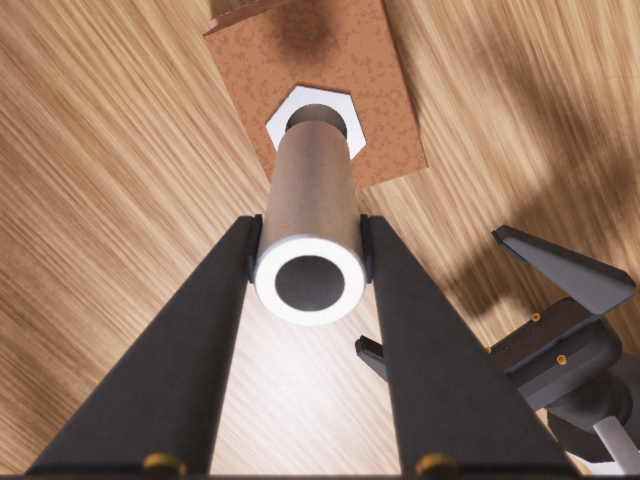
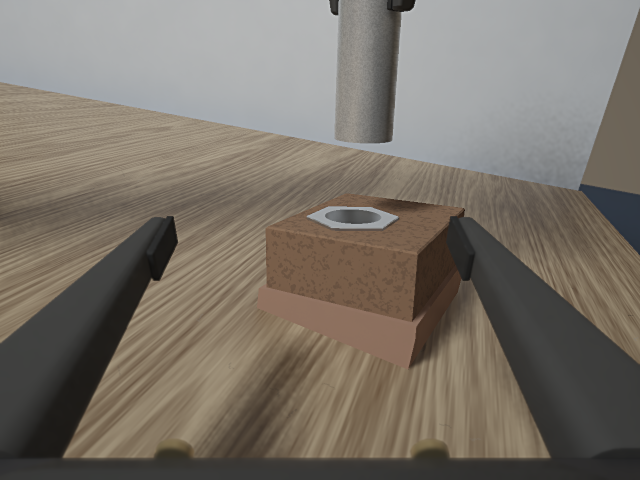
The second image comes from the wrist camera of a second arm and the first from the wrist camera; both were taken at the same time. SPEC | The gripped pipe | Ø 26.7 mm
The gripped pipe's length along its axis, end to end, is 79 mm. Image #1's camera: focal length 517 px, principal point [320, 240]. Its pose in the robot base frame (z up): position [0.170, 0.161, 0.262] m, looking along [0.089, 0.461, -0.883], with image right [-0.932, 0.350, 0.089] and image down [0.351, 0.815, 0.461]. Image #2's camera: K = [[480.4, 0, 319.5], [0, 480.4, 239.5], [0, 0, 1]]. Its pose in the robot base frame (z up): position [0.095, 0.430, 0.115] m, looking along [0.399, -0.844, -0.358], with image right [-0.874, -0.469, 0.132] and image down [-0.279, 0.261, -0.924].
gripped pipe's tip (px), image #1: [313, 155]
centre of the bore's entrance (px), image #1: [316, 134]
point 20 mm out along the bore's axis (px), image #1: [314, 151]
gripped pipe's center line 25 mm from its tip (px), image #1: [312, 185]
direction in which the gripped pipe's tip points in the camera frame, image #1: [0.00, -0.52, 0.85]
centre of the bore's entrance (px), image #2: [353, 216]
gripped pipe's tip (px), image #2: [363, 139]
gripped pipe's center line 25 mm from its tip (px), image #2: [366, 81]
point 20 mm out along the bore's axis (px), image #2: [354, 174]
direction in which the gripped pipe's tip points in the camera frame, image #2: [-0.02, 0.94, 0.34]
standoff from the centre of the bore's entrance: 36.0 mm
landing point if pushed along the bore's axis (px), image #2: [359, 215]
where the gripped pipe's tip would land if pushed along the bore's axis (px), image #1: [317, 125]
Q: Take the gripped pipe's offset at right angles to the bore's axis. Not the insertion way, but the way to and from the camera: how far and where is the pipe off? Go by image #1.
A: 4.2 mm too close to the camera
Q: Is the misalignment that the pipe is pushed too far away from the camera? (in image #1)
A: No
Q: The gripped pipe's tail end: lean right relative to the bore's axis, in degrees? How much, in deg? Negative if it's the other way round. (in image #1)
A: 2
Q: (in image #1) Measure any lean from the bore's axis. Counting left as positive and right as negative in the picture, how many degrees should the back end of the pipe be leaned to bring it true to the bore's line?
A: 2°
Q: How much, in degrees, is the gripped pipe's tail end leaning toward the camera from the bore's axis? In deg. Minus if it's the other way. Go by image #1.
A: -1
